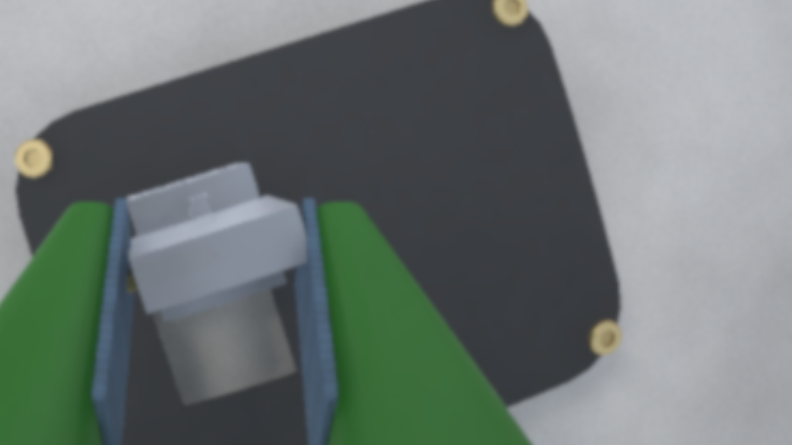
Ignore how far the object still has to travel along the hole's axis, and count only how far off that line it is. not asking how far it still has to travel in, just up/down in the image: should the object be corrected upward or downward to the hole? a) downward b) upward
a
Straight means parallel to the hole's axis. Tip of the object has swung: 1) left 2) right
1
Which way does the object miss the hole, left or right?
left
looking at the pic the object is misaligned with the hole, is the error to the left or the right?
to the left
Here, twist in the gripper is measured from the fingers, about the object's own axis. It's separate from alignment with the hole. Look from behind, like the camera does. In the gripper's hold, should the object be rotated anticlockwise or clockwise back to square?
It should be rotated clockwise by 17 degrees.
